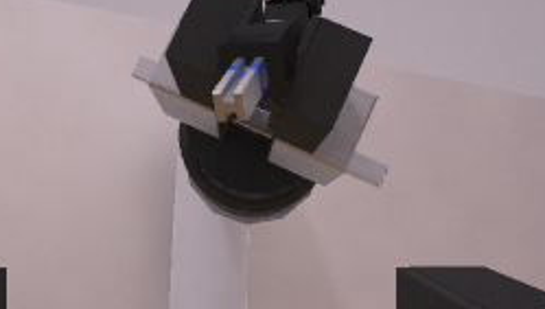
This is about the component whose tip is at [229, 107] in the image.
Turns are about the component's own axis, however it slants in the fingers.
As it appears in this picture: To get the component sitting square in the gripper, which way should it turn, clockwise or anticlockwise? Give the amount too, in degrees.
28.9° clockwise
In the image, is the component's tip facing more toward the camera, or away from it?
Toward
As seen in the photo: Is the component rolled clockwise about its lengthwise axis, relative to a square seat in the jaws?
No
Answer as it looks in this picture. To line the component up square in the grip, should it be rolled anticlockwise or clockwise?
Clockwise
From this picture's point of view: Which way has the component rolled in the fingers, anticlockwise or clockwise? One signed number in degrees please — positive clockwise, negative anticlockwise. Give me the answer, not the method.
-28.9
